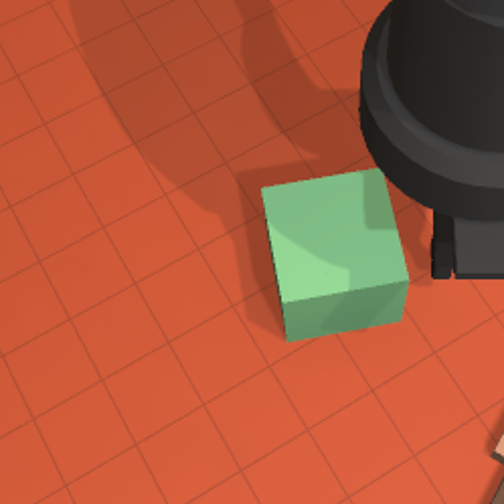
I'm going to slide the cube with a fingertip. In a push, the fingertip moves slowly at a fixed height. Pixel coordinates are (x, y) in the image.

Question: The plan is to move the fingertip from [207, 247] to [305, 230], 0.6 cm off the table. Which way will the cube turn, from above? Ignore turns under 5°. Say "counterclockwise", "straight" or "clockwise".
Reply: clockwise
